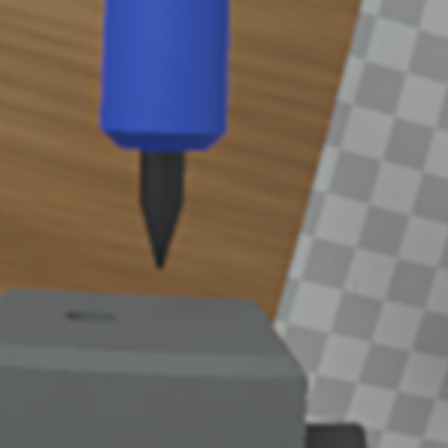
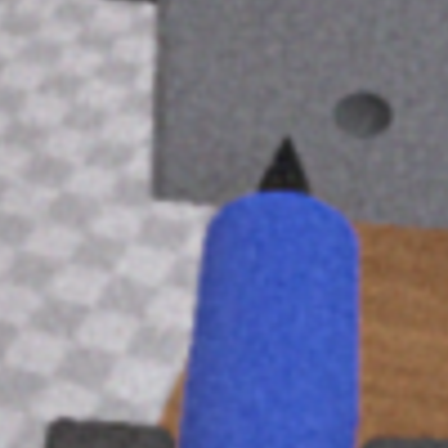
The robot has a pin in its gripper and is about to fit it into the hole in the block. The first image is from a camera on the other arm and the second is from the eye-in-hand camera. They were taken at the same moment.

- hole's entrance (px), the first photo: (91, 316)
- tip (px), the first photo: (159, 269)
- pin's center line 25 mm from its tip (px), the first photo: (166, 36)
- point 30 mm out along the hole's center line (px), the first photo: (104, 40)
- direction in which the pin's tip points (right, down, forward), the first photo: [-0.03, 1.00, -0.08]
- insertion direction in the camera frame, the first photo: [-0.05, 0.99, -0.09]
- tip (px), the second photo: (287, 139)
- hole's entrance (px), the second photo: (363, 115)
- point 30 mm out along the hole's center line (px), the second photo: (354, 343)
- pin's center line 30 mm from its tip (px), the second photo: (271, 380)
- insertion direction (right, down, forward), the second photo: [0.03, -0.49, 0.87]
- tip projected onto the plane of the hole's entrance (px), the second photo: (291, 101)
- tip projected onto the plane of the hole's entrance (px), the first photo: (157, 321)
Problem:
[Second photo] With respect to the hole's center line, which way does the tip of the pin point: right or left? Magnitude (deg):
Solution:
left, 1.3°
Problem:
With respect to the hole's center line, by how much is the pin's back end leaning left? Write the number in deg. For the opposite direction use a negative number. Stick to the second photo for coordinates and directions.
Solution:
-1.3
